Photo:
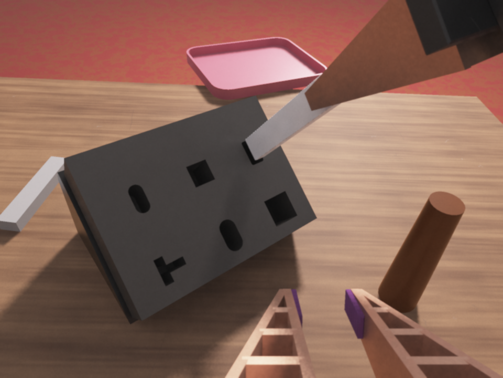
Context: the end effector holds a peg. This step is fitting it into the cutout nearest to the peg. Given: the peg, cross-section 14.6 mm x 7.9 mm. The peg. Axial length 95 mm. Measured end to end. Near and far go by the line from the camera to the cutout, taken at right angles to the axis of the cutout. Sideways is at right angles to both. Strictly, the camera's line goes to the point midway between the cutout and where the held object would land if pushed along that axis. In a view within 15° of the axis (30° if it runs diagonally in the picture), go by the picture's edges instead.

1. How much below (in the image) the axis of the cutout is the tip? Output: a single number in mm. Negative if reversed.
-0.8
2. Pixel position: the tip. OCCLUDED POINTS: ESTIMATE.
(254, 148)
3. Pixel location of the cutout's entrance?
(252, 151)
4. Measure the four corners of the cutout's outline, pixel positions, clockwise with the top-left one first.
(240, 142), (252, 137), (264, 160), (252, 165)
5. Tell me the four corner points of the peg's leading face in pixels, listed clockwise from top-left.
(245, 140), (253, 137), (263, 156), (255, 159)
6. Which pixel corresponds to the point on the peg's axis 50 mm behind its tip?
(295, 116)
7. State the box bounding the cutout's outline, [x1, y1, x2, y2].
[240, 137, 264, 165]
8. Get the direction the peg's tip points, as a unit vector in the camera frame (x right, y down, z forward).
[-0.42, 0.24, 0.88]
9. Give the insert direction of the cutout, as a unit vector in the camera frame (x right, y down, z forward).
[-0.42, 0.24, 0.87]
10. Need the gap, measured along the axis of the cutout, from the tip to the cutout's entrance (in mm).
3.7 mm
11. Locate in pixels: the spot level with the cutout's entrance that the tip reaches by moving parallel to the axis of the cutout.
(252, 150)
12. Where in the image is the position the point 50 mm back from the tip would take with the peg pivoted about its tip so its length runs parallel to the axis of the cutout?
(295, 116)
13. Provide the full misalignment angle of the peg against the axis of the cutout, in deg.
0.2 degrees
